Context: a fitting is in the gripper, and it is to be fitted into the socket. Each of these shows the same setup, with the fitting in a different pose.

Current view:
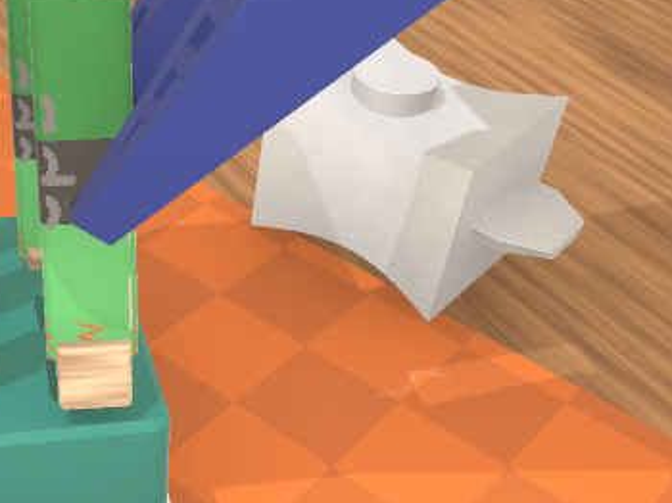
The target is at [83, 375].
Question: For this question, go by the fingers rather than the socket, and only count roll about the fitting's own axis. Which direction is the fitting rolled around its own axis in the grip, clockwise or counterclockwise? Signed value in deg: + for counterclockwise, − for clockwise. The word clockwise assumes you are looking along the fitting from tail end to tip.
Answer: -4

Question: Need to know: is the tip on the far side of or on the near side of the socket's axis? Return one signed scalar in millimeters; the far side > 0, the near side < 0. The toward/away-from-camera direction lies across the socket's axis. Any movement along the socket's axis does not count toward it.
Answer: -8.0

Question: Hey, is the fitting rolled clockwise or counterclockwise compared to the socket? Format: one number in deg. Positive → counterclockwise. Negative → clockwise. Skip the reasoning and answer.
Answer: -4
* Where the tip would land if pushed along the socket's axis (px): [94, 405]
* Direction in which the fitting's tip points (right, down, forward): [0.04, 0.94, 0.34]

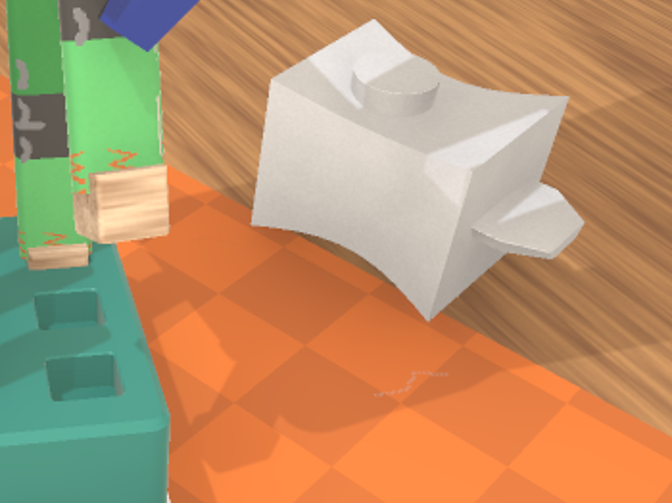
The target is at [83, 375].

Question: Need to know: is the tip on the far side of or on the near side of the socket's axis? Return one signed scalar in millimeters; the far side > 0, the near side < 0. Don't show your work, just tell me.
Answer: -0.9

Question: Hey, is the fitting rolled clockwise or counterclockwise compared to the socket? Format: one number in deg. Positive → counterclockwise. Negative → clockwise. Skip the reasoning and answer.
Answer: +14
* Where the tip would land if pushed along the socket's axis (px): [120, 378]
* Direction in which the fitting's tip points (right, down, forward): [0.07, 0.95, 0.30]

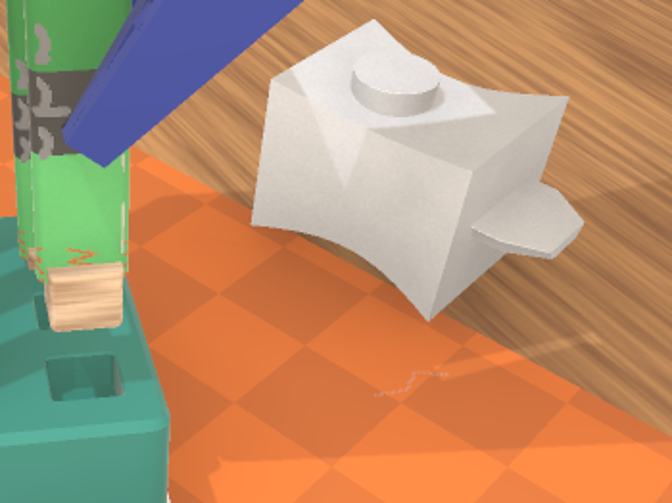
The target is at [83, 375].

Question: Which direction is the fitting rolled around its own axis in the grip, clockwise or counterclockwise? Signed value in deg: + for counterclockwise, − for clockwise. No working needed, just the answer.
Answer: 0

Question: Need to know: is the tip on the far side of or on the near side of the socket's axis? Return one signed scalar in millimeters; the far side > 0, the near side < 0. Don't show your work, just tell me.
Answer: 0.0

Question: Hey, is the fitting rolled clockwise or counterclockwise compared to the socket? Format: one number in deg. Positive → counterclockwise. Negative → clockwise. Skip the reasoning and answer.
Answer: 0
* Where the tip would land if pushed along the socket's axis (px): [83, 375]
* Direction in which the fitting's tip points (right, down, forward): [0.01, 0.81, 0.58]
